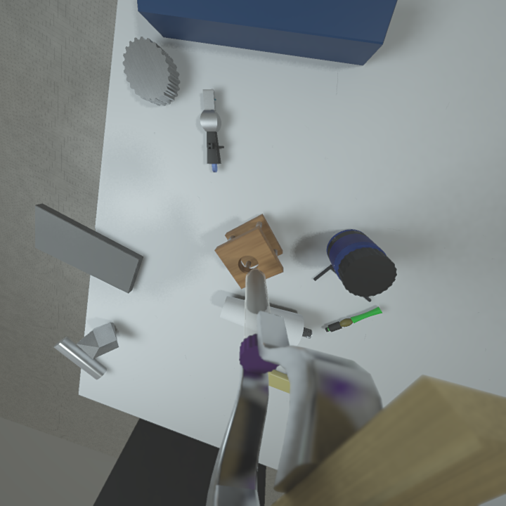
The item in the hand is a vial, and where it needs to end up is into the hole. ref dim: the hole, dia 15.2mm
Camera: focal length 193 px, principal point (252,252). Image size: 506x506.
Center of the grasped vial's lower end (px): (255,269)
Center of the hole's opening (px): (248,265)
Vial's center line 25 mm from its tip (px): (256,289)
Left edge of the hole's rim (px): (239,262)
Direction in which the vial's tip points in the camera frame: [-0.02, -0.42, 0.91]
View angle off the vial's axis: 30°
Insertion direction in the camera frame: [0.12, -0.45, 0.89]
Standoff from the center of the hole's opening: 7.8 mm
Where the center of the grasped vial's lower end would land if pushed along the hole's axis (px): (256,264)
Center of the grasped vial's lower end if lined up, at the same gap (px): (247,270)
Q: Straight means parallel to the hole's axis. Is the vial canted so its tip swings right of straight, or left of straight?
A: Left
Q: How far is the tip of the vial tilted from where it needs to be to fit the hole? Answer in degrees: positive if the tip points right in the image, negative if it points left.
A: -7°
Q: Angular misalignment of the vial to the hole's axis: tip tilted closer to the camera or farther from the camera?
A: Farther
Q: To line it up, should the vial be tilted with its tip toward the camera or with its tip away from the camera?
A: Tilt it 3° with its tip toward the camera.
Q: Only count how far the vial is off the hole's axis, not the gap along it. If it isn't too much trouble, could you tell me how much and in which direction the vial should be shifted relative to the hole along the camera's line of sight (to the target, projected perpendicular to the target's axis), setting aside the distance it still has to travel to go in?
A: 2.2 mm away from the camera
